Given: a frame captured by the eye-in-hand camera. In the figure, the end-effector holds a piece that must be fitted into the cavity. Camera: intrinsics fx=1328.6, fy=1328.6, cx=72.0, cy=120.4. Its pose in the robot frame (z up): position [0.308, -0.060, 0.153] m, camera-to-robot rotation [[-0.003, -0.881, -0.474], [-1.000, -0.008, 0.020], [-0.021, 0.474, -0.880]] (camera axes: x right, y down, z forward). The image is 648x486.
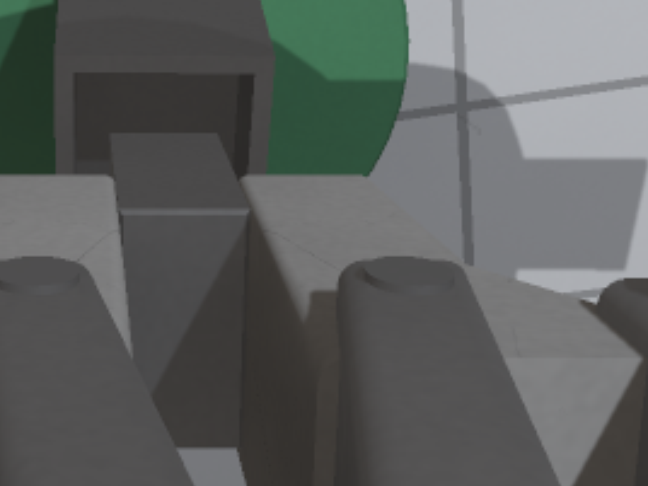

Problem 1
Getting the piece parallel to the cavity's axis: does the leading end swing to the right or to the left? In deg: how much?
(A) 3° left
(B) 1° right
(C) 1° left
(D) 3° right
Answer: D
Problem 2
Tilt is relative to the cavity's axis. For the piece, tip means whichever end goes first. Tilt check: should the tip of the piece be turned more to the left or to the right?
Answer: right
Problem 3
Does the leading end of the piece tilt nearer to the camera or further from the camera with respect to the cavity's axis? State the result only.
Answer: Further
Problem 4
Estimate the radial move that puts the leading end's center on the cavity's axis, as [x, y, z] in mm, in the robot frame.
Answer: [0.0, -0.1, 0.0]
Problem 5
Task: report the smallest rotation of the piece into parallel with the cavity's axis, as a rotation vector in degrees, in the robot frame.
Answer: [-1, -15, 0]
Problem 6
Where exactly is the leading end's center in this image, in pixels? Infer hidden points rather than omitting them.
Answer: (161, 233)
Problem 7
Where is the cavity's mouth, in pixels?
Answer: (159, 194)
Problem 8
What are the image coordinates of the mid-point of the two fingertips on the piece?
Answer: (173, 306)
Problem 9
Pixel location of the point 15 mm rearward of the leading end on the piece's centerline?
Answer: (174, 296)
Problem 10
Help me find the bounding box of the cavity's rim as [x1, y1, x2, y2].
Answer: [73, 72, 254, 305]
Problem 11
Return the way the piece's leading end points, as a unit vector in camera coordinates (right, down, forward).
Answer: [0.00, -0.23, 0.97]
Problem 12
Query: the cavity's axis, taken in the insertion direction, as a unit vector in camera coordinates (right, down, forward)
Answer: [0.02, -0.47, 0.88]
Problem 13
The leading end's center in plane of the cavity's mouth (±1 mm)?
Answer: No
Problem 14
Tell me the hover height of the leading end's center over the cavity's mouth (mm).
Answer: 6.4
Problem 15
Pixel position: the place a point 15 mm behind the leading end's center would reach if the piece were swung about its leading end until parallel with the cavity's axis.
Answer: (168, 341)
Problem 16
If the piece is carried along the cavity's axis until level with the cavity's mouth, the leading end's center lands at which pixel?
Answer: (158, 194)
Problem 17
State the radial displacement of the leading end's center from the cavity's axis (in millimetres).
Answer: 0.1
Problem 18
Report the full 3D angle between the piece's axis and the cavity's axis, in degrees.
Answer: 15
